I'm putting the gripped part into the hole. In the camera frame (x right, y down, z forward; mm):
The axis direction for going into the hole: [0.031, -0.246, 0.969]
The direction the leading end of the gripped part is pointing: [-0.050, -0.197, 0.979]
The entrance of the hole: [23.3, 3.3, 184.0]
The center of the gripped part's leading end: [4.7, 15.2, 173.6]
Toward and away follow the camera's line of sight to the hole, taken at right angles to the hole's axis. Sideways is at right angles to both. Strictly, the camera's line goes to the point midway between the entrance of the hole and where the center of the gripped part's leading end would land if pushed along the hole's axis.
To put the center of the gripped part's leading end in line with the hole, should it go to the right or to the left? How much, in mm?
19.4 mm right
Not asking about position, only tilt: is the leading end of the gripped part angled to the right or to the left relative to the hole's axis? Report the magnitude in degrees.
5 degrees left
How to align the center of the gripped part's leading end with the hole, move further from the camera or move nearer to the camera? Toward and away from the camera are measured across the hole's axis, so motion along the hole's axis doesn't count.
Nearer
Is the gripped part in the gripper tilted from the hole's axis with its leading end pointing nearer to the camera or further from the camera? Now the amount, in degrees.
2 degrees further
